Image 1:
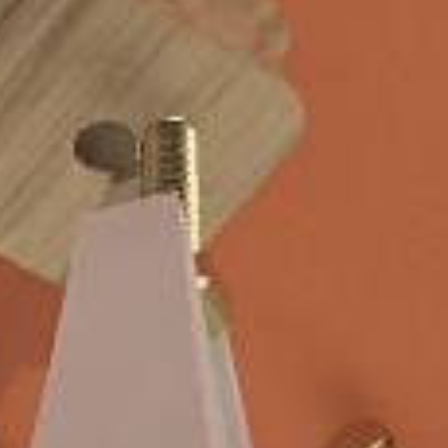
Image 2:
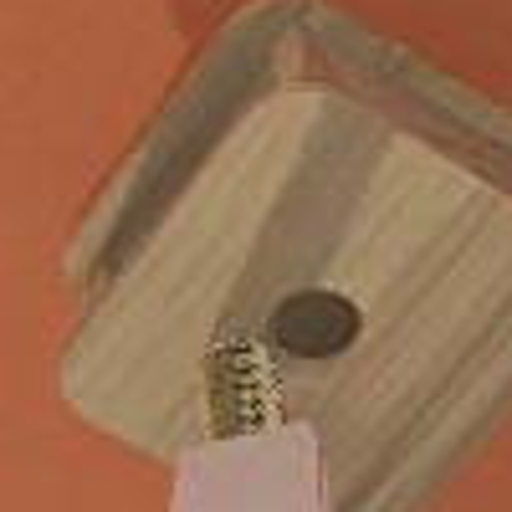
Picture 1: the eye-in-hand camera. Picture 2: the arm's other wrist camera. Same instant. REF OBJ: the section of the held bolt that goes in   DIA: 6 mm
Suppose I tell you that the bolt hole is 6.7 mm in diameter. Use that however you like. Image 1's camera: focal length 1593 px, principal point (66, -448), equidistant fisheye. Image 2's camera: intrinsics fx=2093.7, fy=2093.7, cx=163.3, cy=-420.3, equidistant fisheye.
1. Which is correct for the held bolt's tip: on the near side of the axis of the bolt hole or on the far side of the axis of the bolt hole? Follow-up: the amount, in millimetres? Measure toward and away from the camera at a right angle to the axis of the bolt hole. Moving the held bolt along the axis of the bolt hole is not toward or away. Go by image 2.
1.7 mm to the far side
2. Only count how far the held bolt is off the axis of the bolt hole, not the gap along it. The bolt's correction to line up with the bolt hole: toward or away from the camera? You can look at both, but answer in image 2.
Toward
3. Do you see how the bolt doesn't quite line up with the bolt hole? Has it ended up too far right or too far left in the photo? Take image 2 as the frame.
It's ended up too far left.
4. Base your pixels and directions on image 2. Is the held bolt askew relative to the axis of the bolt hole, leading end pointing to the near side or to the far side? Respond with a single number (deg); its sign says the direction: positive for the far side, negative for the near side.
0
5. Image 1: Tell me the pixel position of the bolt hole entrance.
(106, 152)
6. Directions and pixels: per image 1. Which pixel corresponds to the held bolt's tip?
(169, 139)
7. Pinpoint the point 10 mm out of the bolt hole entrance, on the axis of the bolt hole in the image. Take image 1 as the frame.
(106, 212)
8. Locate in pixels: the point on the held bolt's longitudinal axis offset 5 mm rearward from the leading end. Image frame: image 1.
(169, 168)
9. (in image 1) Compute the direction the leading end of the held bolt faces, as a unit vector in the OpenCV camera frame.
[0.06, -0.24, 0.97]
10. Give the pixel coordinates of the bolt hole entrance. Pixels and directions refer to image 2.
(318, 332)
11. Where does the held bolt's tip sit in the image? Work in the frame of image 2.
(237, 370)
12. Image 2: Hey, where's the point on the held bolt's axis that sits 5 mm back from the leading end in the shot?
(242, 407)
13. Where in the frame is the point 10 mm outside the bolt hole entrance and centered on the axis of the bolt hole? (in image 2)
(330, 408)
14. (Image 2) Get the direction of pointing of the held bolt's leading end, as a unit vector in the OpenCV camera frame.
[-0.05, -0.20, 0.98]
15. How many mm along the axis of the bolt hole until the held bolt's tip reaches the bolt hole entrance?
1.1 mm
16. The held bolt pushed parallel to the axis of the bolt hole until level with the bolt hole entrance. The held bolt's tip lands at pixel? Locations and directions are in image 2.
(236, 362)
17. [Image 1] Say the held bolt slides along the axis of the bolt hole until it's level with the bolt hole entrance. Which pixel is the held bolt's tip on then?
(169, 132)
